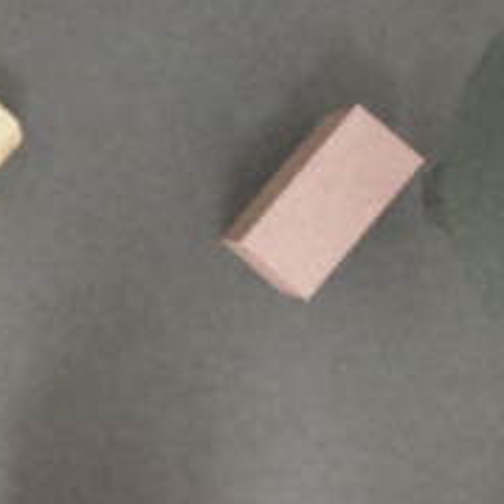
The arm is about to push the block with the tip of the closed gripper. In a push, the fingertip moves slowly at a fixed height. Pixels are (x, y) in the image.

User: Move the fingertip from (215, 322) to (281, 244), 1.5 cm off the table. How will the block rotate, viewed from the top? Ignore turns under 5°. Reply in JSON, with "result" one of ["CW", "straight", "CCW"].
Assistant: {"result": "straight"}
